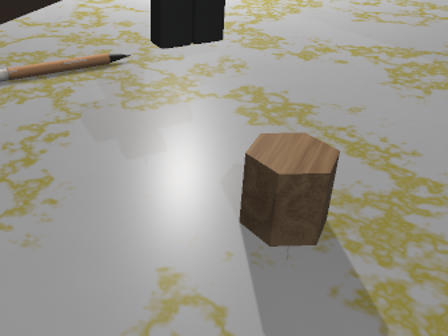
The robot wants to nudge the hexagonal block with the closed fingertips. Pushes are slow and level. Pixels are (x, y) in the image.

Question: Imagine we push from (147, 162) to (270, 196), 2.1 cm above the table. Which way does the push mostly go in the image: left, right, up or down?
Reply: right

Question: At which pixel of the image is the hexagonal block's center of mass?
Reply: (287, 187)

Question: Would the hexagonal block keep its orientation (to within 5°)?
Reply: No
